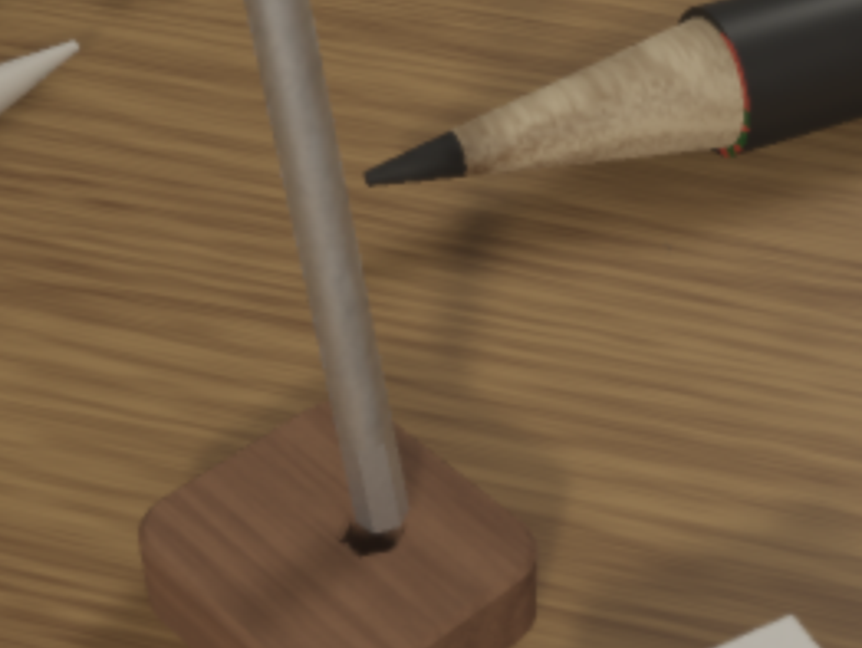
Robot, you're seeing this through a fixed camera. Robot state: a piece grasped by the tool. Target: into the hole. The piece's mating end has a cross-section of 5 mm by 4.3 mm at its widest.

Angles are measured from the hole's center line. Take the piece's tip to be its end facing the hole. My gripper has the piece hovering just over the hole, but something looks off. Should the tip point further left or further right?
Further left.
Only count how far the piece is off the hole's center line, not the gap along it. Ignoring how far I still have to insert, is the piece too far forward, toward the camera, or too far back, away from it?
It's too far back.
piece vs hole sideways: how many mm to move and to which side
1 mm, left
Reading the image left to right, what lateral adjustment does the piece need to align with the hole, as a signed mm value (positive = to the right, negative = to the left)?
-1 mm
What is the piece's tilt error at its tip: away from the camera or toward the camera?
The tip is off by 8° toward the camera.
